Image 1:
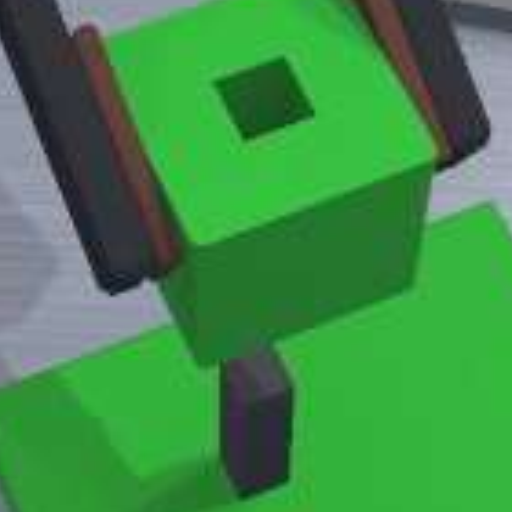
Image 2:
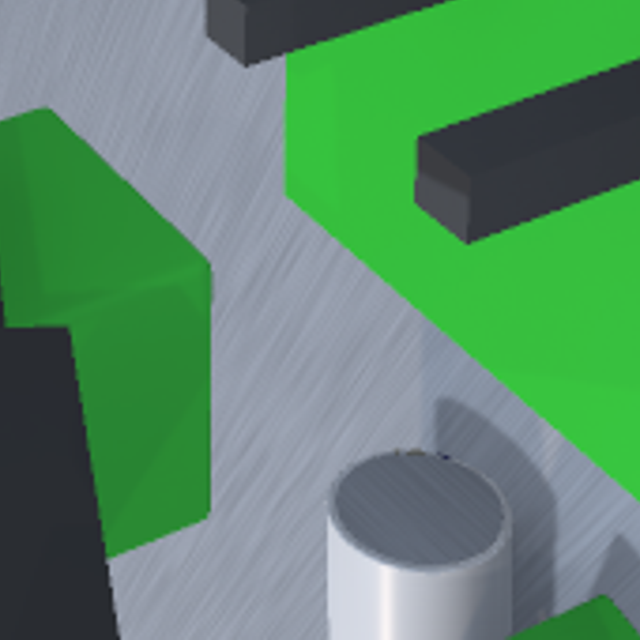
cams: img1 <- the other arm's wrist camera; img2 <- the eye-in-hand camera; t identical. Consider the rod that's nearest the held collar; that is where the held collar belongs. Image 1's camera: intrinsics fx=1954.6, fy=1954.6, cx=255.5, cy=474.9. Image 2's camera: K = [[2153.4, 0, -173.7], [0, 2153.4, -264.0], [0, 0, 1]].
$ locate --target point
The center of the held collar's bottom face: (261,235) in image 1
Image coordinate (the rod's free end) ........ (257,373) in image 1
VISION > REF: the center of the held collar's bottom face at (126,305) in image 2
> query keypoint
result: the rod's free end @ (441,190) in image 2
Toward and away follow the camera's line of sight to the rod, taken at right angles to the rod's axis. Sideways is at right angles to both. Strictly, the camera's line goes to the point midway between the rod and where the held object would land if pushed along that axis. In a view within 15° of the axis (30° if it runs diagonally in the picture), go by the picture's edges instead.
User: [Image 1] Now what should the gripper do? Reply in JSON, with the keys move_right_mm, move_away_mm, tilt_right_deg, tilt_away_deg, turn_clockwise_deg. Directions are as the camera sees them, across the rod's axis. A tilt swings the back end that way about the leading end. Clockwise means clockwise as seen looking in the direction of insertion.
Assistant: {"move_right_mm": 0.0, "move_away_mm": 0.0, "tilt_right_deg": 0, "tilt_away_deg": 0, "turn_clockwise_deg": 0}
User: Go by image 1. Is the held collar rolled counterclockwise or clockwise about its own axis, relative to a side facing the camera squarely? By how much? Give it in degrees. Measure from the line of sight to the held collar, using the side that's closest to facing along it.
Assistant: Counterclockwise, 25°
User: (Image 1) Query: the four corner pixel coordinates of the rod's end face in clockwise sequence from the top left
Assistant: (219,360), (271,339), (295,386), (242,407)
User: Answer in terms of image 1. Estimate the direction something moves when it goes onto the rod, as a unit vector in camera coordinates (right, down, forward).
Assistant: [-0.01, 0.41, 0.91]
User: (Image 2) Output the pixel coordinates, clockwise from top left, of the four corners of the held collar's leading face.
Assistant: (45,99), (214,261), (212,524), (52,341)
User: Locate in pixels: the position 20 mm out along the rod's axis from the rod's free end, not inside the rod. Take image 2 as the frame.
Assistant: (219,271)
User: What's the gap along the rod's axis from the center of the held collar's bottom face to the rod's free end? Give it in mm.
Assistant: 27.9 mm
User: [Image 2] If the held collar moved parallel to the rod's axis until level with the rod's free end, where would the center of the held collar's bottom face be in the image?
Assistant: (441,190)
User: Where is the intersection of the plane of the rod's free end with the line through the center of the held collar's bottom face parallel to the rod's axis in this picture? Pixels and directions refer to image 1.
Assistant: (257,373)
